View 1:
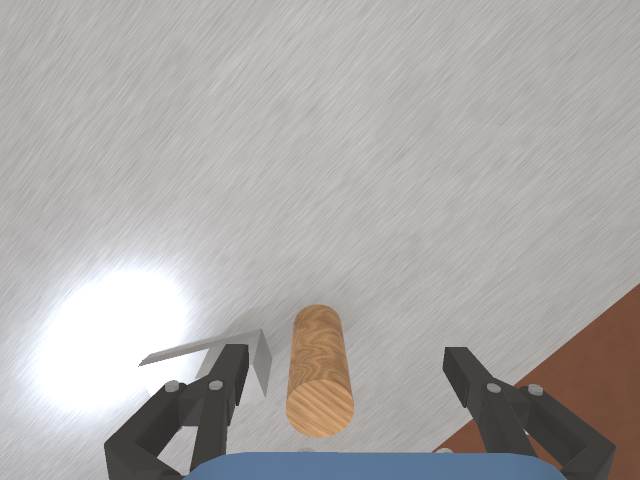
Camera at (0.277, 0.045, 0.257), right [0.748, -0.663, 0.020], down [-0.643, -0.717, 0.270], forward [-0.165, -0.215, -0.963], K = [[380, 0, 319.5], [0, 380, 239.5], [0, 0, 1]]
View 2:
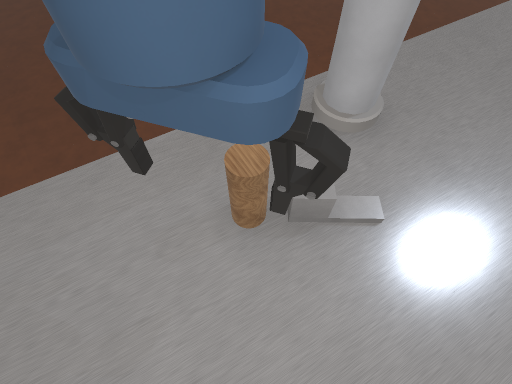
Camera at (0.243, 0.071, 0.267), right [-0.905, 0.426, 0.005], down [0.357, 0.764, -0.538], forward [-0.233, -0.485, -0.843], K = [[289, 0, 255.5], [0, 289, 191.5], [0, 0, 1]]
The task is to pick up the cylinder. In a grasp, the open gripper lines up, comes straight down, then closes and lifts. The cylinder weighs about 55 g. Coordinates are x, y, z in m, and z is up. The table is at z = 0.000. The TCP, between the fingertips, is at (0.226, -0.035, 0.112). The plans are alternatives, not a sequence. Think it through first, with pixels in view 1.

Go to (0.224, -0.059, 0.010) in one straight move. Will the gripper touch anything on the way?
Path of the gripper's tip: (346, 356) to (353, 298)
Height above the table: 0.112 m to 0.010 m
After 0.093 m, the body of the gripper hits the cylinder at (320, 379).
Answer: Yes.

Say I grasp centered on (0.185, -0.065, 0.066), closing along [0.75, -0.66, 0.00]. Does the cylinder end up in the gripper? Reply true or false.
Open fingertips: (248, 387) and (393, 385)
Their height above the table: 0.066 m
Way in: clear.
The fingers overlap it by 0.024 m from their tips.
Width at the pads: 0.035 m
Once gripped, the pads press on it head-on.
Weight: about 55 g
Center of mass: (318, 360), 0.004 m horizontally from the middle of where it's gripped
The pads can hold that.
Answer: true

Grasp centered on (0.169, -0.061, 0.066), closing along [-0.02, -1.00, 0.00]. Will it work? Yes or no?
Open fingertips: (246, 349) and (341, 441)
Their height above the table: 0.066 m
Way in: clear.
The fingers overlap it by 0.023 m from their tips.
They meet a corner or a slope.
That's too steep for friction to hold.
Answer: No

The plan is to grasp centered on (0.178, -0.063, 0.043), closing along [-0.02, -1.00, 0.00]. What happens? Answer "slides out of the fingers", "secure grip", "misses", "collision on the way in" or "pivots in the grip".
Open fingertips: (264, 323) and (350, 409)
Their height above the table: 0.043 m
Way in: clear.
The fingers overlap it by 0.046 m from their tips.
Width at the pads: 0.034 m
Once gripped, the pads press on it about 5° from head-on.
Weight: about 55 g
Center of mass: (318, 360), 0.009 m horizontally from the middle of where it's gripped
The pads can hold that.
Answer: secure grip

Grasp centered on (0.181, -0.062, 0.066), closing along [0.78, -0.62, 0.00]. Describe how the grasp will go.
Open fingertips: (240, 391) and (385, 382)
Their height above the table: 0.066 m
Way in: clear.
The fingers overlap it by 0.023 m from their tips.
Width at the pads: 0.036 m
Once gripped, the pads press on it head-on.
Weight: about 55 g
Center of mass: (318, 360), 0.004 m horizontally from the middle of where it's gripped
The pads can hold that.
Answer: It's held firmly, and lifts cleanly.

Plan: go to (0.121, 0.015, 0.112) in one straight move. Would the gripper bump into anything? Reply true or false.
Path of the gripper's tip: (346, 356) to (99, 422)
Height above the table: 0.112 m to 0.112 m
Nothing is in the way.
Answer: false
